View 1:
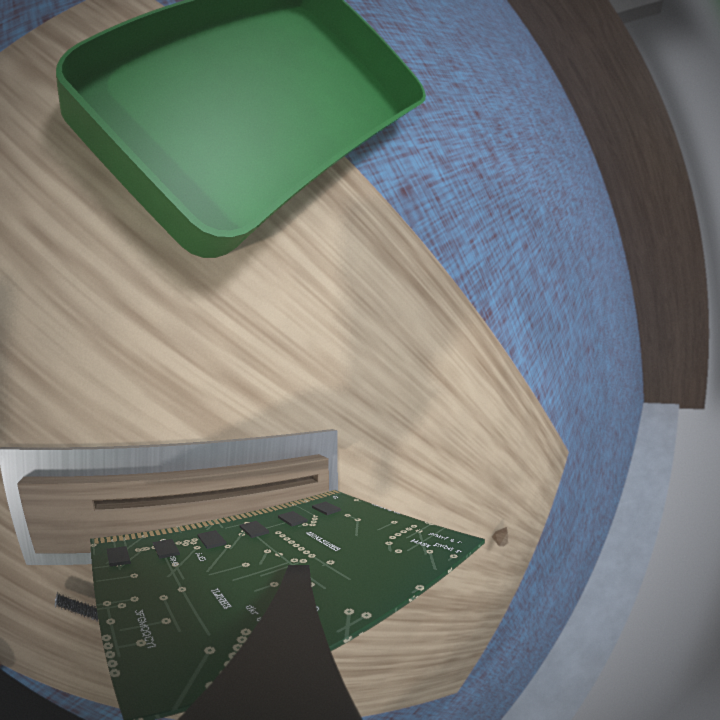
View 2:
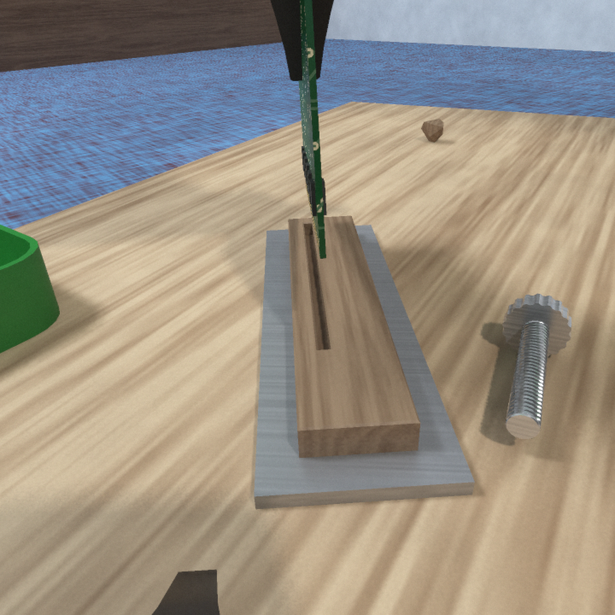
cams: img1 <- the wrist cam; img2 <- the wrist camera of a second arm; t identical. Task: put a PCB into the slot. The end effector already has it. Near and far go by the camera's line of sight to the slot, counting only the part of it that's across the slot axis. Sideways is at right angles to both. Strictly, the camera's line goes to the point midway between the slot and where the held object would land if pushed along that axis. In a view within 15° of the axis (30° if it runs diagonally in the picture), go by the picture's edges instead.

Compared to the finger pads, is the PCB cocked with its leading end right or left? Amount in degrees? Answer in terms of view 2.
0°
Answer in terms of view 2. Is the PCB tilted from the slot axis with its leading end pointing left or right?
Right
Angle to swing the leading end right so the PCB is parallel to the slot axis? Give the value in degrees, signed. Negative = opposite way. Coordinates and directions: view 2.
-2
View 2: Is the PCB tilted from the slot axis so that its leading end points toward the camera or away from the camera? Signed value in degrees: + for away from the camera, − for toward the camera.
-7
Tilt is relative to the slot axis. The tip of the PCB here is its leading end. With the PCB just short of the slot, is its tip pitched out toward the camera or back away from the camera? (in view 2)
Out toward the camera
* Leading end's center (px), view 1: [227, 518]
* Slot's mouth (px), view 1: [213, 495]
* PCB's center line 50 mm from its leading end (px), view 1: [314, 592]
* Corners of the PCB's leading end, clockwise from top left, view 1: [97, 537], [330, 490], [330, 494], [98, 542]
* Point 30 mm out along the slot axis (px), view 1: [234, 528]
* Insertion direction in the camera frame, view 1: [-0.59, 0.01, 0.81]
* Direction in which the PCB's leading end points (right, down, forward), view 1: [-0.68, 0.03, 0.73]
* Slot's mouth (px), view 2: [314, 271]
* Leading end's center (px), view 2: [313, 214]
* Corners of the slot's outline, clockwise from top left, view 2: [303, 223], [312, 222], [330, 347], [317, 347]
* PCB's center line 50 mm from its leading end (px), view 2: [303, 50]
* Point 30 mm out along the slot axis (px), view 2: [311, 190]
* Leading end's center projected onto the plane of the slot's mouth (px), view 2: [315, 271]
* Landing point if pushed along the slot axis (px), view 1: [212, 496]
